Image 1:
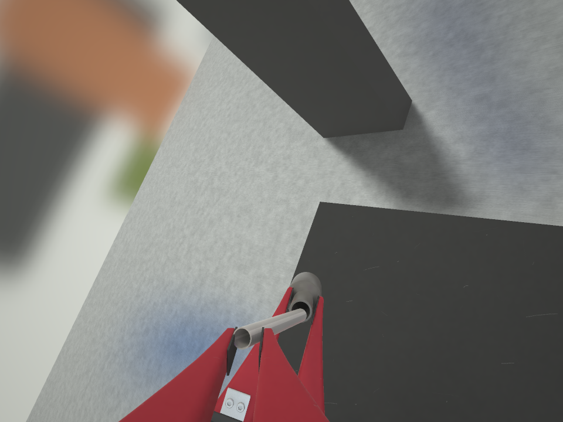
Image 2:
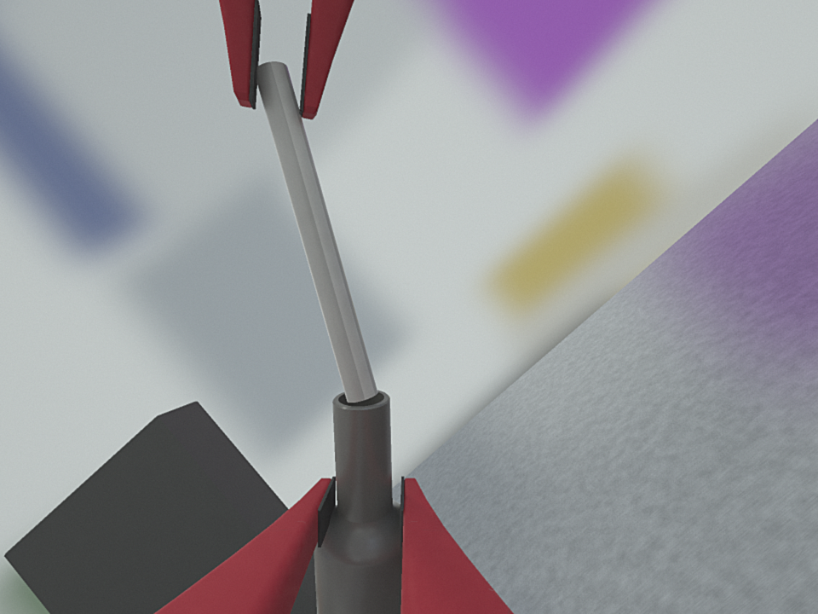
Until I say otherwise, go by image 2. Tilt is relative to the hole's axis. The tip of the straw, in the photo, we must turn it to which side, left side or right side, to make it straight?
left
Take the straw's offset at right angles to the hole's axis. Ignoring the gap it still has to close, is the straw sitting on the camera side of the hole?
Yes
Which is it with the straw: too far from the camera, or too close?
Too close to the camera, 2 mm.
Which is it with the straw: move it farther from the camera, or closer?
Move it farther from the camera, 2 mm.
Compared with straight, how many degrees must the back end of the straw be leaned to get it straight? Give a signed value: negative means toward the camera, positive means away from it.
-5.9°
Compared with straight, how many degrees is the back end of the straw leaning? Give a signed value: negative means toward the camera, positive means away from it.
+5.9°
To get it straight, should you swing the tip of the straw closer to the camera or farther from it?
farther
